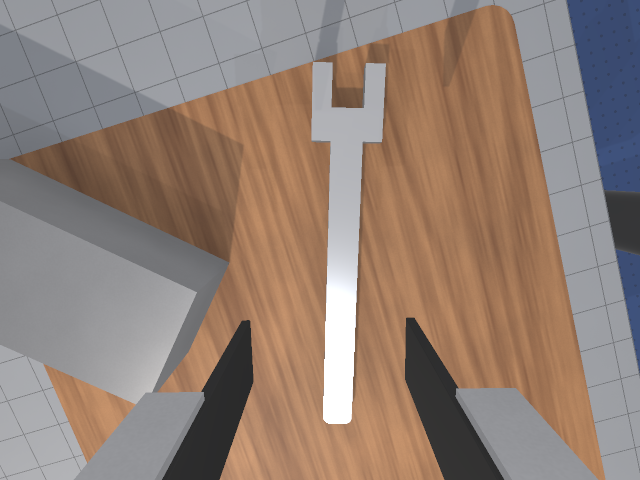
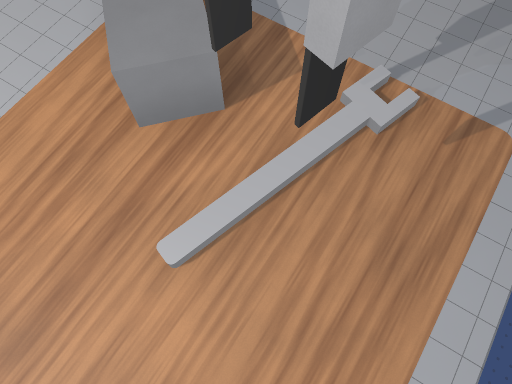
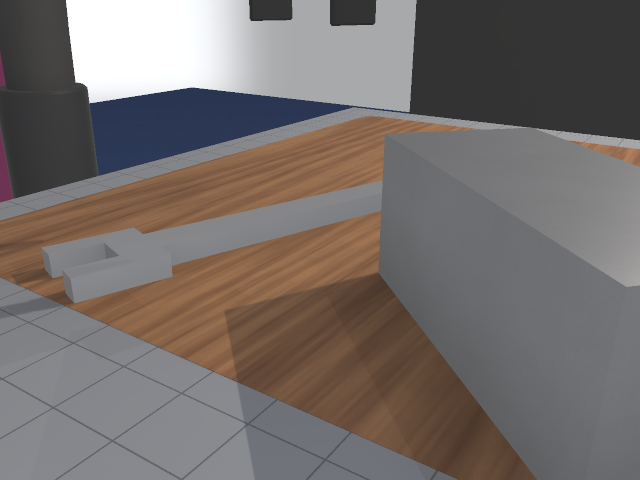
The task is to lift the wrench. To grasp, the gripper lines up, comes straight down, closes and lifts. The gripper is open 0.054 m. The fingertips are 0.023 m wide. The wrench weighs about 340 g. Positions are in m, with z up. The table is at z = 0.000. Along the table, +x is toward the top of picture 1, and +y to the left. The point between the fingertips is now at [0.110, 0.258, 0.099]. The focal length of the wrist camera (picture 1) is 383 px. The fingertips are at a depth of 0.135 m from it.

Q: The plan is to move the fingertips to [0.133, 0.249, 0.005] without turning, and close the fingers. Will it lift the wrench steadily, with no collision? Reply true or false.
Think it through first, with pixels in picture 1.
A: Open fingertips: [296, 242] and [388, 240]
Their height above the table: 0.005 m
Way in: clear.
The fingers overlap it by 0.005 m from their tips.
Width at the pads: 0.018 m
Once gripped, the pads press on it head-on.
Weight: about 340 g
Center of mass: [342, 239], 0.001 m horizontally from the middle of where it's gripped
The pads can hold that.
Answer: true
